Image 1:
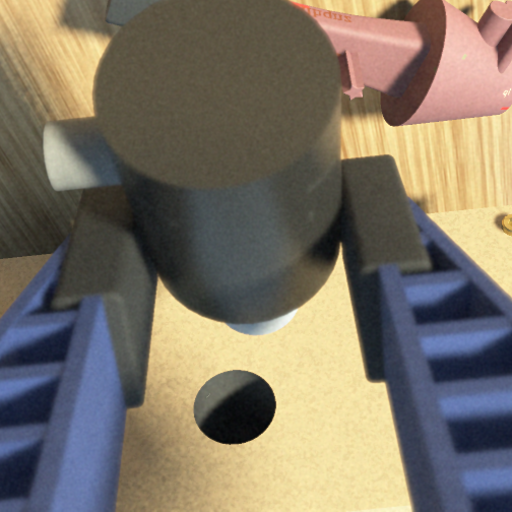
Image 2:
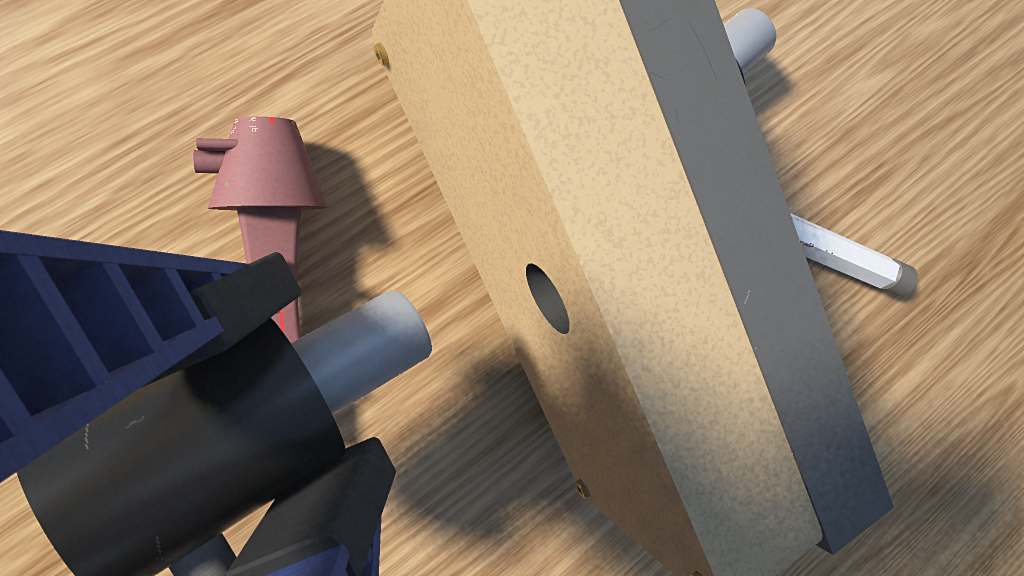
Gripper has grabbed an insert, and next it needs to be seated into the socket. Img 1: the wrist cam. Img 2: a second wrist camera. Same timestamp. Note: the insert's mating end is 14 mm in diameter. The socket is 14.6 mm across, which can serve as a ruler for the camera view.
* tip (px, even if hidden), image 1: (257,296)
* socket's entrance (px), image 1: (234,406)
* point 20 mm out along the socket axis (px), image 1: (221,346)
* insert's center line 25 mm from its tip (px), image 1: (243,222)
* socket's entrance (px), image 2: (547,298)
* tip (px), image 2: (410,322)
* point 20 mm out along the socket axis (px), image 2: (451,351)
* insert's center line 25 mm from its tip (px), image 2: (282,396)
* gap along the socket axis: 23.3 mm
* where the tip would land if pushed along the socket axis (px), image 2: (520,266)
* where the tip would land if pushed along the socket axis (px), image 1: (269,370)
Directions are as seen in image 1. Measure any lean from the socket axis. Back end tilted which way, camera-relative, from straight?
Toward the camera.
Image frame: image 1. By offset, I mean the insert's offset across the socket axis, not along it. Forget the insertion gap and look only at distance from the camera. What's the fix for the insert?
Move it toward the camera.
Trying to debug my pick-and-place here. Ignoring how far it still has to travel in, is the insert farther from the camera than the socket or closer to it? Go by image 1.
Farther
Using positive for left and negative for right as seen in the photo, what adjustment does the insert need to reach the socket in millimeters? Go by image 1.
+7.1 mm
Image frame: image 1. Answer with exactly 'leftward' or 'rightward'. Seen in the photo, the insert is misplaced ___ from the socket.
rightward
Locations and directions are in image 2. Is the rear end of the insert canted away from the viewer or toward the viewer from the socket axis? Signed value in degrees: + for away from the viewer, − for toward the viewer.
-10.3
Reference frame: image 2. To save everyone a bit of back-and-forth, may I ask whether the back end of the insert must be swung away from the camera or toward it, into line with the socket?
Away
